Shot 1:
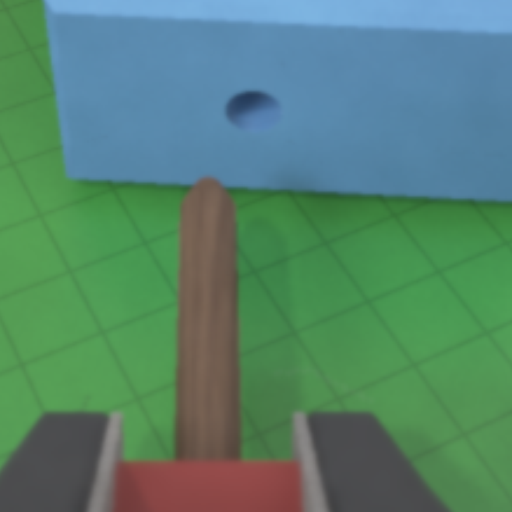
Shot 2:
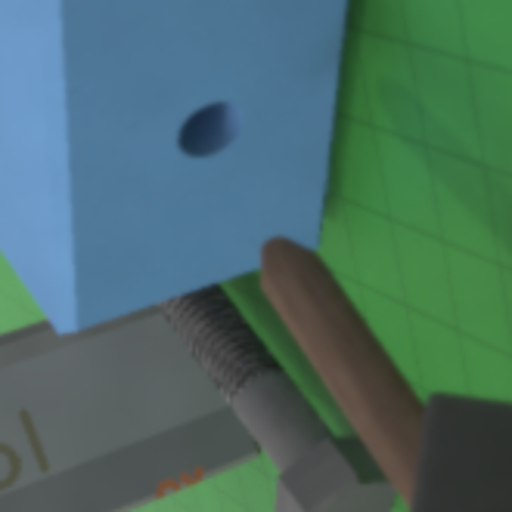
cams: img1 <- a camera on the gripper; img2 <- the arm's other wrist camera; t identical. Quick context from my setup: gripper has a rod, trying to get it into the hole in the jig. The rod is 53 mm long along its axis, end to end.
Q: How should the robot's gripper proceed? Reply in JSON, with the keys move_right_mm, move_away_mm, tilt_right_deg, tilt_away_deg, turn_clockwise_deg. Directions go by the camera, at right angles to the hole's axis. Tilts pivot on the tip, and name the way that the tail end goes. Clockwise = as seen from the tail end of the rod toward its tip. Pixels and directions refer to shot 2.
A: {"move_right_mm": 2.0, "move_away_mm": -4.0, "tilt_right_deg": 3, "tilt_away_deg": 6, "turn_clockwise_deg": 0}
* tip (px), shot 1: (208, 186)
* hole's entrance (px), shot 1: (253, 111)
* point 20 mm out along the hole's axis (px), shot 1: (244, 245)
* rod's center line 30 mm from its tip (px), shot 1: (208, 409)
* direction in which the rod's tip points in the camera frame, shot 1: [0.00, -0.67, 0.74]
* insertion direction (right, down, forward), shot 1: [0.07, -0.73, 0.68]
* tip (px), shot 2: (274, 247)
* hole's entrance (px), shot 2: (210, 130)
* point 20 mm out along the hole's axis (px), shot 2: (324, 275)
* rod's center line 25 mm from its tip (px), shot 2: (402, 435)
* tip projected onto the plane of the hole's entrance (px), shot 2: (210, 164)
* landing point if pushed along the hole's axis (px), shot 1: (215, 110)
